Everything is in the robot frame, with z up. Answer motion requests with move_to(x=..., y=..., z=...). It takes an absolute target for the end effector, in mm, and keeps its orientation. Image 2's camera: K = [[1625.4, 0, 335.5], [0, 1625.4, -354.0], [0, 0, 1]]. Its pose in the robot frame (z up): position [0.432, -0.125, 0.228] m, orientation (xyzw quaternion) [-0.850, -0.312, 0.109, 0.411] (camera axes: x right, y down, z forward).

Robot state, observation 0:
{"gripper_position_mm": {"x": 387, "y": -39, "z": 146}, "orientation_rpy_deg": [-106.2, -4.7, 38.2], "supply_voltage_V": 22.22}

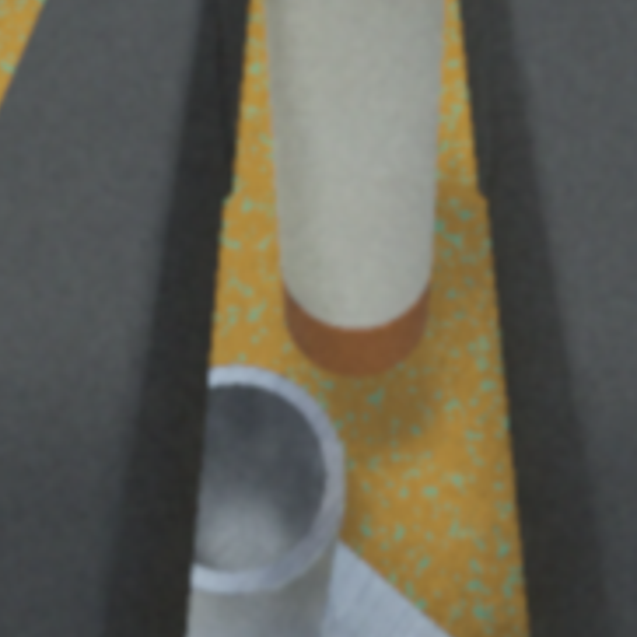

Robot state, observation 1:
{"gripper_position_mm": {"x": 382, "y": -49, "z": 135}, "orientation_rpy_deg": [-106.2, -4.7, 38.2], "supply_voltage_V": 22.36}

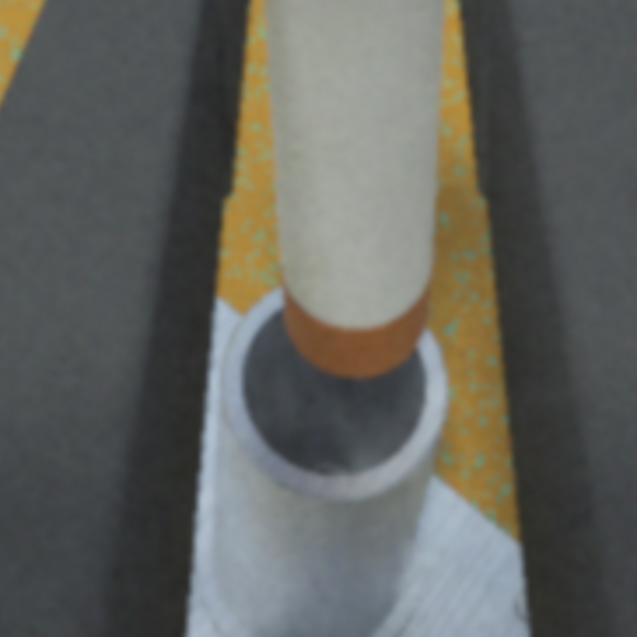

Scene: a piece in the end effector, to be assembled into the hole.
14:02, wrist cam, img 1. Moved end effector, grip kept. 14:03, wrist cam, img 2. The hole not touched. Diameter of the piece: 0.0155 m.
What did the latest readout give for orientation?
[-106.2, -4.7, 38.2]
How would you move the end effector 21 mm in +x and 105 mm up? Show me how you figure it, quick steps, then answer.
Now at {"x": 382, "y": -49, "z": 135}
Move by {"x": 21, "y": 0, "z": 105}
x: 382 + 21 = 403
y: -49 + 0 = -49
z: 135 + 105 = 240
So: move_to(x=403, y=-49, z=240)
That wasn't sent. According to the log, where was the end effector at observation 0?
{"x": 387, "y": -39, "z": 146}
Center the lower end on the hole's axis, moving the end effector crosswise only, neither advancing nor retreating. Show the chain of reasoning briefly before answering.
Now at {"x": 382, "y": -49, "z": 135}
Move by {"x": 1, "y": -4, "z": 0}
x: 382 + 1 = 383
y: -49 - 4 = -53
z: 135 + 0 = 135
So: move_to(x=383, y=-53, z=135)
